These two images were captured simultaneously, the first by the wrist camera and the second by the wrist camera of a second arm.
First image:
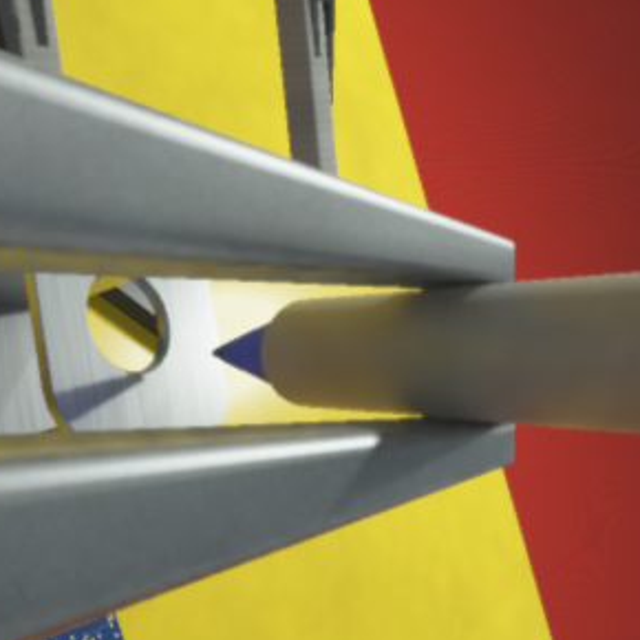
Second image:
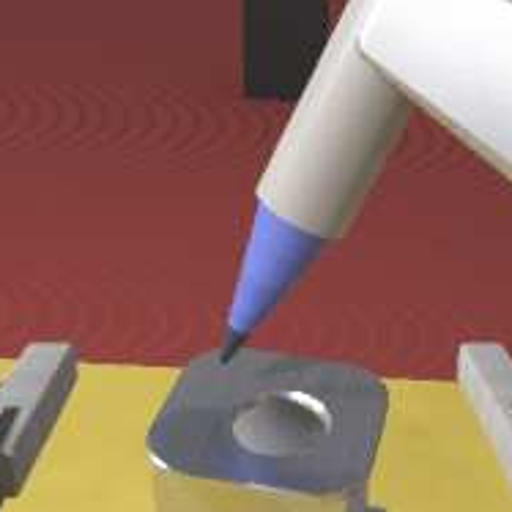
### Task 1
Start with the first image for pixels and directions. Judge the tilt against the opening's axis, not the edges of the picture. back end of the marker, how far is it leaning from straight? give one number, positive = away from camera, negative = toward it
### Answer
-25.6°

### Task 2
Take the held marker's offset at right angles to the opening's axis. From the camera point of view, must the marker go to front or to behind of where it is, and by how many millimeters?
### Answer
To front, 11 mm

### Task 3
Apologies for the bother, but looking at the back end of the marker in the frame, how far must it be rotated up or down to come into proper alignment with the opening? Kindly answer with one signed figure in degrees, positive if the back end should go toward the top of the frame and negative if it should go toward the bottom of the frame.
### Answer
+6.6°

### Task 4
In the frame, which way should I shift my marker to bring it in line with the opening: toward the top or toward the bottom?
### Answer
top
